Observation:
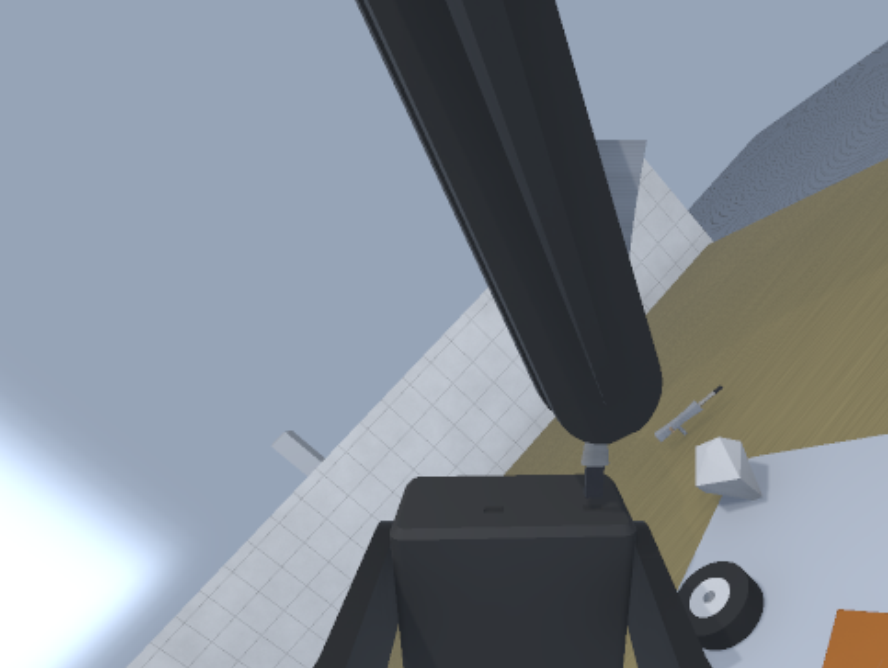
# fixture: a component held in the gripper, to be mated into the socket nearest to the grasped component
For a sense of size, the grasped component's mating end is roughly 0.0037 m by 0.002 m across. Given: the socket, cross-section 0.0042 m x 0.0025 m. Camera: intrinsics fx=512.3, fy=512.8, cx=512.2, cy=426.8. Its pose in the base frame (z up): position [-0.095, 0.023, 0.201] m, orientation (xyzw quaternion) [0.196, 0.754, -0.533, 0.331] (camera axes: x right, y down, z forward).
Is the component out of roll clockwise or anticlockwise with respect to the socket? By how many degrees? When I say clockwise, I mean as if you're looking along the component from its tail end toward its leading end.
Hard to tell from this view: probably between 19° clockwise and 30° anticlockwise. I'd look again from closer, or from another side.

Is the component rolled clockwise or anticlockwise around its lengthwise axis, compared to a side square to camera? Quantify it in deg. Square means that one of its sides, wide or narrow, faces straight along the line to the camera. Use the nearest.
Can't tell exactly from this view: somewhere between 6° anticlockwise and 55° anticlockwise. A closer look or another angle would help.

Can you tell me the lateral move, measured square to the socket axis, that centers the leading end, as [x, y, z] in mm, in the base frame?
[-0.1, 0.0, -0.1]

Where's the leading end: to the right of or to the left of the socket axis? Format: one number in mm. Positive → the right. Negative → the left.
0

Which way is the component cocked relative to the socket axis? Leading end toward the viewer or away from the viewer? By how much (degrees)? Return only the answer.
0°

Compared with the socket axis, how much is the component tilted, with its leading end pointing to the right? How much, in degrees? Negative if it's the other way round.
0

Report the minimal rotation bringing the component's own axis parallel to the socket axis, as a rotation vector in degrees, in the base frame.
[0, 0, 0]

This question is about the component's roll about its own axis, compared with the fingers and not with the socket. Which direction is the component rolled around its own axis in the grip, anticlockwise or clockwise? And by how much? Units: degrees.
Hard to tell from this view: probably between 47° clockwise and 2° anticlockwise. A closer look or another angle would help.
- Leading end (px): (593, 496)
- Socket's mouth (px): (592, 507)
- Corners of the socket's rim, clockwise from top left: (582, 505), (601, 504), (603, 510), (584, 510)
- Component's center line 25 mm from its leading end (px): (599, 382)
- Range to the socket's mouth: 11.3 cm
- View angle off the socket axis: 61°

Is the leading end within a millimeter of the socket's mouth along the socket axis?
No
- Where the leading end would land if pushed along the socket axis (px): (592, 507)
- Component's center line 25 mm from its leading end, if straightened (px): (599, 383)
